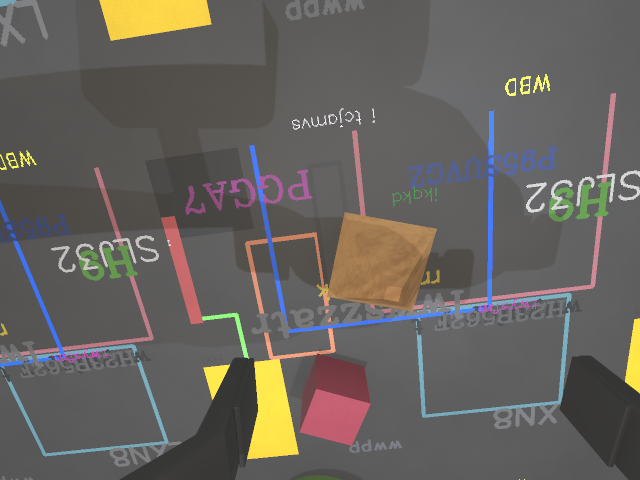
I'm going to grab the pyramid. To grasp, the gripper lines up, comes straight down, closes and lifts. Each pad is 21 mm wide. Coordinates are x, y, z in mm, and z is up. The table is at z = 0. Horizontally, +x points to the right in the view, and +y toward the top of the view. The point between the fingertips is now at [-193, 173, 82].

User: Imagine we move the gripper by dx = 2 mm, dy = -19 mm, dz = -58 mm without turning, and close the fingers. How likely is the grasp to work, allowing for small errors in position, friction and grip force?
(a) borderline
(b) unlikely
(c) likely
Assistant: b
